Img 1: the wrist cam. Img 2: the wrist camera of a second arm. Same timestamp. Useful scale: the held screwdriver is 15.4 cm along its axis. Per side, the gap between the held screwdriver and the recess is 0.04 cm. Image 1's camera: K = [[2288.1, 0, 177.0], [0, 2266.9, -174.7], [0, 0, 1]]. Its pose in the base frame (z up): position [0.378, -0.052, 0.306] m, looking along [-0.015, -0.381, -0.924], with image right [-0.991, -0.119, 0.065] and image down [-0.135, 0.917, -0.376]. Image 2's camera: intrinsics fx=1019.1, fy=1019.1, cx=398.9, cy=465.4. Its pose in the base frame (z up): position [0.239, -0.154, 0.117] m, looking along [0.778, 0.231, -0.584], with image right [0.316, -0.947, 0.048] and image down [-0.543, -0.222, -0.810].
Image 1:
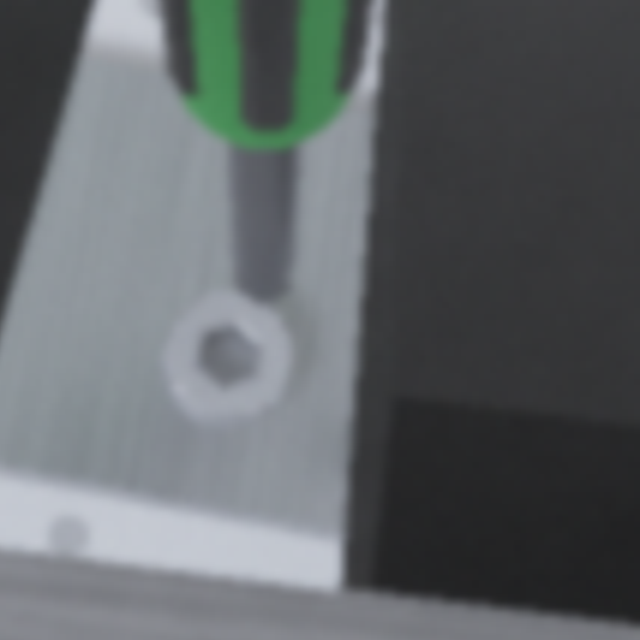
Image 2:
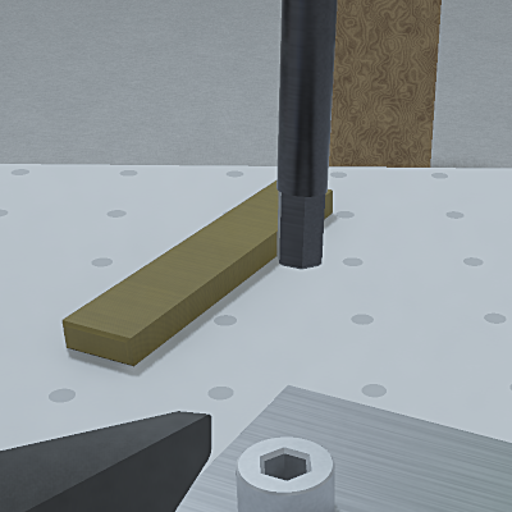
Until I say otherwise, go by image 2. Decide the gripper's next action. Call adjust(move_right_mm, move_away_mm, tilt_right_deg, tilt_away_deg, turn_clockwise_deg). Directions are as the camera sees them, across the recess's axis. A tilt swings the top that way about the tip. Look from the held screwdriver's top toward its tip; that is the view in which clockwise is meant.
adjust(-2.5, 1.4, -3, -5, 3)
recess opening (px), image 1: (230, 353)
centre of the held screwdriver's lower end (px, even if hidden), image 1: (263, 277)
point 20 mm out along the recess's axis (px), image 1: (245, 326)
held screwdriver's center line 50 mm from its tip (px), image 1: (264, 158)
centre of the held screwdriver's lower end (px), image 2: (299, 262)
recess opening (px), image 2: (285, 463)
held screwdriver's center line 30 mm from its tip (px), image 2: (308, 26)
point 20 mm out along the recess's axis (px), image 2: (283, 352)
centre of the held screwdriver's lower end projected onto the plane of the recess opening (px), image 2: (301, 468)
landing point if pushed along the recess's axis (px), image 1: (234, 331)
